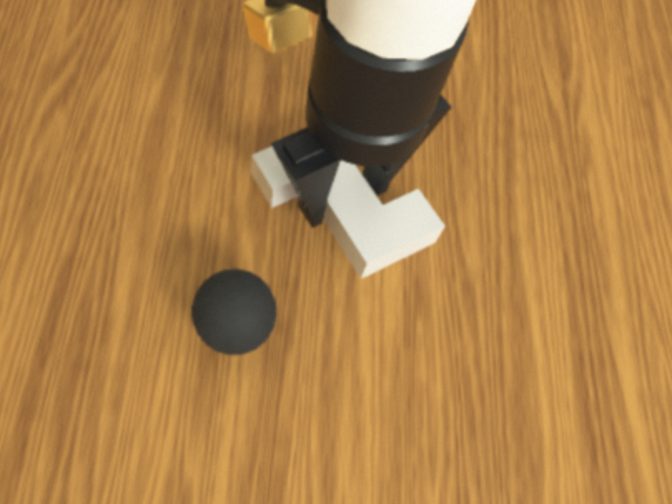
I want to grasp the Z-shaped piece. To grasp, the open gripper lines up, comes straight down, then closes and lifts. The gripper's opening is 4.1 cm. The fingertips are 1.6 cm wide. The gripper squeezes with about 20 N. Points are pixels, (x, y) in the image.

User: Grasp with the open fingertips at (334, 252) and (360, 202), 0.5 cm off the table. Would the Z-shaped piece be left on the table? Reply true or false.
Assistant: true
